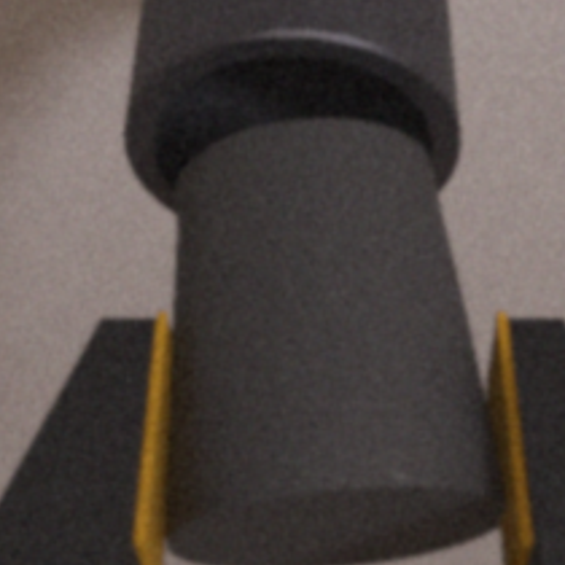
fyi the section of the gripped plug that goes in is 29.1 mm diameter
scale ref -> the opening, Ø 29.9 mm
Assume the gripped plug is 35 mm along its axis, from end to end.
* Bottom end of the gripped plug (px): [305, 182]
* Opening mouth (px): [292, 151]
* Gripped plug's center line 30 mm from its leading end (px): [333, 474]
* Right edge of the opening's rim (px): [432, 153]
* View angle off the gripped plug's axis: 63°
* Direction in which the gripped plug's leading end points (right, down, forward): [-0.08, -0.83, 0.55]
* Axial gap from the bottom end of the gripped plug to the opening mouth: 4.1 mm
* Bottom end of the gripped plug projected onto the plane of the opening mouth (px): [305, 151]
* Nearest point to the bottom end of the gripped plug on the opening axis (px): [291, 182]
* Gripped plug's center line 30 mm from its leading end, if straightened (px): [301, 451]
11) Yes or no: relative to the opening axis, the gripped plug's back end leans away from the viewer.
Yes
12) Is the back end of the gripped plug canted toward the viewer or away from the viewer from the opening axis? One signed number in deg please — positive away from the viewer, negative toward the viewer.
11
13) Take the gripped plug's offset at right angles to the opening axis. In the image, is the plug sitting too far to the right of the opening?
Yes
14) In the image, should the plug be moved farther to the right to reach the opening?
No
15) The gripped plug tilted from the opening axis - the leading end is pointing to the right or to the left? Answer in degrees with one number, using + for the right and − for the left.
-6
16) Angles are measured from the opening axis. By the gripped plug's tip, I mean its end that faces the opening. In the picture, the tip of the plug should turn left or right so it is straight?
right
